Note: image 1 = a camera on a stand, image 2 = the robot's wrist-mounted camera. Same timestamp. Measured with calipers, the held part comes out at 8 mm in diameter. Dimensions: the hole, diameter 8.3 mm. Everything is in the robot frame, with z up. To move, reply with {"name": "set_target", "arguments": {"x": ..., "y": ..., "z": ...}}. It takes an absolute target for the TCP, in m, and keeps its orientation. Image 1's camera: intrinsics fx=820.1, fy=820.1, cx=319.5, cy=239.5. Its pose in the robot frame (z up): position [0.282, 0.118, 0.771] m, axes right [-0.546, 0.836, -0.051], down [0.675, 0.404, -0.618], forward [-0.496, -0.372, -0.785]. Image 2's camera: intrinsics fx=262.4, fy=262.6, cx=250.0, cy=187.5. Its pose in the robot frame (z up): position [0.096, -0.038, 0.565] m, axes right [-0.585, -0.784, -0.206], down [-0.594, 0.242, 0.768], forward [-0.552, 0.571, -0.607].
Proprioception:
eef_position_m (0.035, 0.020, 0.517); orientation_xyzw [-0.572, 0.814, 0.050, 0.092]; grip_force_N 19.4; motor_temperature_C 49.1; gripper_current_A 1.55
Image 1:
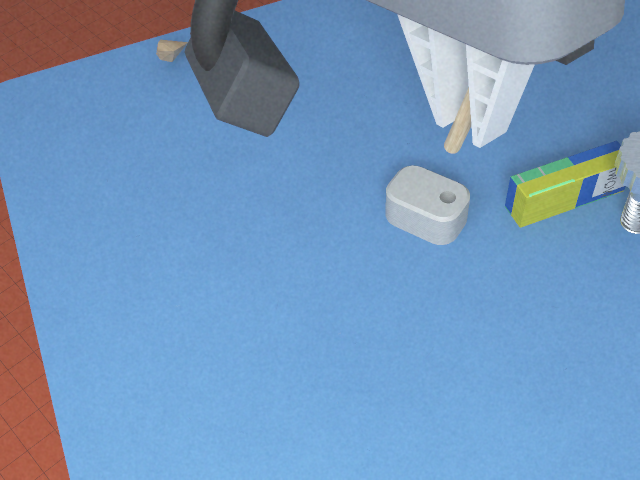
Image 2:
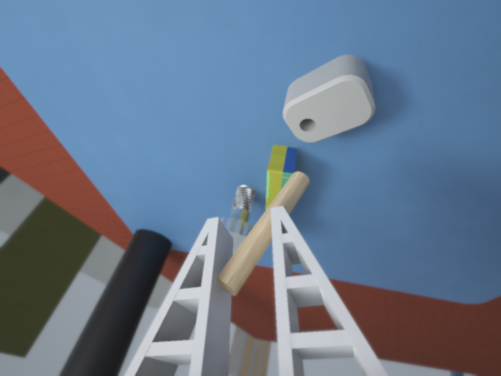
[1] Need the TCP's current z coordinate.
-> 0.517
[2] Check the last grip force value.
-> 19.4 N
